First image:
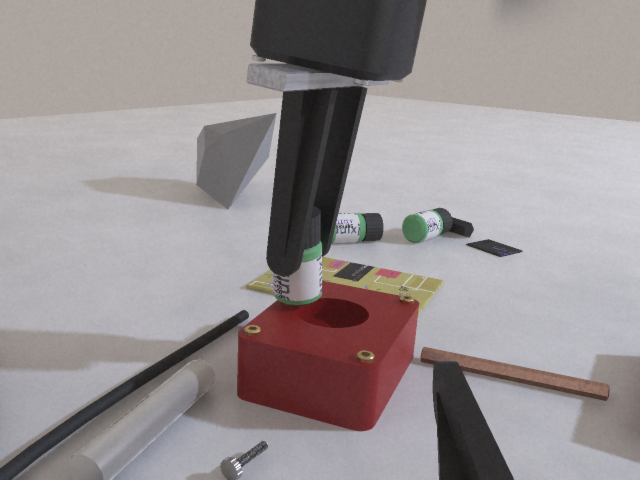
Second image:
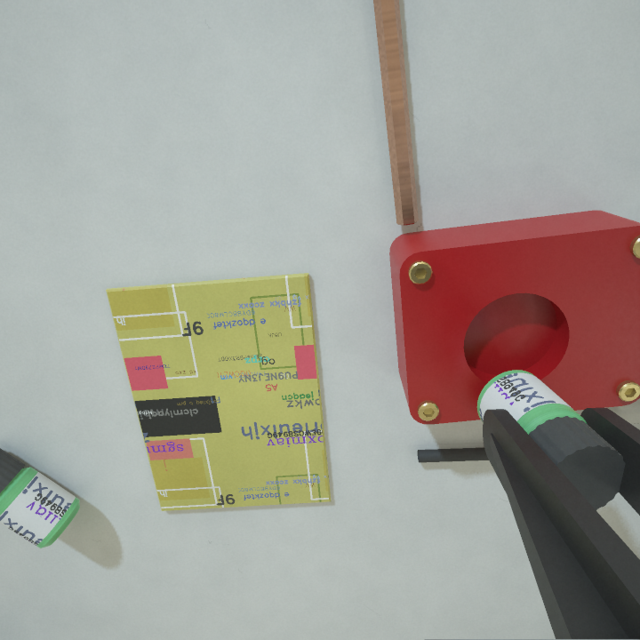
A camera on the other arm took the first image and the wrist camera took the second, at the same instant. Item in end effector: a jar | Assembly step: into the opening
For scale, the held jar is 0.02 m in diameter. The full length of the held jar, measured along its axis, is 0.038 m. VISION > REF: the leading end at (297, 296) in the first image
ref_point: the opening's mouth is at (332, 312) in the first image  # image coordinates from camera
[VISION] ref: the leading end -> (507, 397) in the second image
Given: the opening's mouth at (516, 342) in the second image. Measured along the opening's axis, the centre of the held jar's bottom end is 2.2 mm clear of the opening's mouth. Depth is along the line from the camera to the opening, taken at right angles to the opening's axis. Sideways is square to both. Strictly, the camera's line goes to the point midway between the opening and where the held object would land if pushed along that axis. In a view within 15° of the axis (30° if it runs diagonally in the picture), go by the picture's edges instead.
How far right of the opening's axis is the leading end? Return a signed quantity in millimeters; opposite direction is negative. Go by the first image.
-14.3

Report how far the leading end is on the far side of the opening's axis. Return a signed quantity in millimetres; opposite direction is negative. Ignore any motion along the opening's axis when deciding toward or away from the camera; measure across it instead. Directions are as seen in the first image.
8.7

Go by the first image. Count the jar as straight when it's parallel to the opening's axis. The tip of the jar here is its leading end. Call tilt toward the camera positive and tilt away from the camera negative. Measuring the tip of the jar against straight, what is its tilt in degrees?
-7.4°

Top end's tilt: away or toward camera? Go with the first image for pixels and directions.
toward

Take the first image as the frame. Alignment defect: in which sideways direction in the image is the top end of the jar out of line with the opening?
Left

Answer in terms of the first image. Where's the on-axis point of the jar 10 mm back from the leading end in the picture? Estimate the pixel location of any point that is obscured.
(297, 275)

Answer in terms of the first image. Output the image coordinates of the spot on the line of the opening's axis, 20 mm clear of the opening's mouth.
(335, 265)

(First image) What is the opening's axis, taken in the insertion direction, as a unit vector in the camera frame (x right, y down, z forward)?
[-0.06, 0.95, 0.30]

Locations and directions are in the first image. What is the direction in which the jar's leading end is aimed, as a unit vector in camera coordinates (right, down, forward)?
[0.00, 0.91, 0.42]

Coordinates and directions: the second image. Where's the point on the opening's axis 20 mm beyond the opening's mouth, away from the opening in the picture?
(544, 375)

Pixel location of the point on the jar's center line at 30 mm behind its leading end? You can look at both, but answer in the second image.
(566, 460)

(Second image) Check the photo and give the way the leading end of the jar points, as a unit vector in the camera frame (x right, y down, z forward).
[-0.12, -0.35, 0.93]

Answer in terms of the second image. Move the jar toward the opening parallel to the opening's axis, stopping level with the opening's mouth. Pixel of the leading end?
(504, 394)

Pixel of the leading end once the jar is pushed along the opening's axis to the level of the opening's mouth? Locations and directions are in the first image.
(297, 301)

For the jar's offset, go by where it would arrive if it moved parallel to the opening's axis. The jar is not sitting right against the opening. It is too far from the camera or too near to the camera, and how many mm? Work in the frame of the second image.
Too far from the camera, by 12.4 mm.

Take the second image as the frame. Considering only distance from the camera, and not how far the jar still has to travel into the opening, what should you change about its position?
Move it closer to the camera
